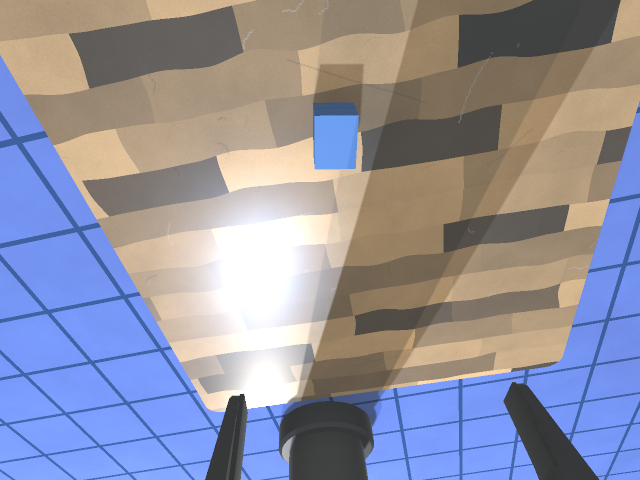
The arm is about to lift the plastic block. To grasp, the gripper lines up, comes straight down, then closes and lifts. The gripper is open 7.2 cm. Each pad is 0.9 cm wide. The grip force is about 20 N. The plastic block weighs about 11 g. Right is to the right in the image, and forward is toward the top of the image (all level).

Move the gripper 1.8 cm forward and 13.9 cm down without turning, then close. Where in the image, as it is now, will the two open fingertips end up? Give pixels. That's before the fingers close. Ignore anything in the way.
(269, 143) and (403, 141)

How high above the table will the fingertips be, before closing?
0.6 cm

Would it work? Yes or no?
Yes

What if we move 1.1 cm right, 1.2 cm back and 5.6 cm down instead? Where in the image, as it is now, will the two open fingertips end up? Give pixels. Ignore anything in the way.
(290, 293) and (465, 287)

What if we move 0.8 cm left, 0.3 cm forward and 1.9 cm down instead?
(223, 342) and (457, 334)

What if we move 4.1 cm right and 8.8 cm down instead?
(356, 222) and (510, 218)

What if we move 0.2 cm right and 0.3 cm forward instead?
(251, 396) and (515, 384)

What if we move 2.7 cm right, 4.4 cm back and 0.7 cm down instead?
(338, 455) and (538, 445)

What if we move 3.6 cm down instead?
(257, 308) and (463, 301)

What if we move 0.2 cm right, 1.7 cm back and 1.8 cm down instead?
(263, 382) and (476, 373)
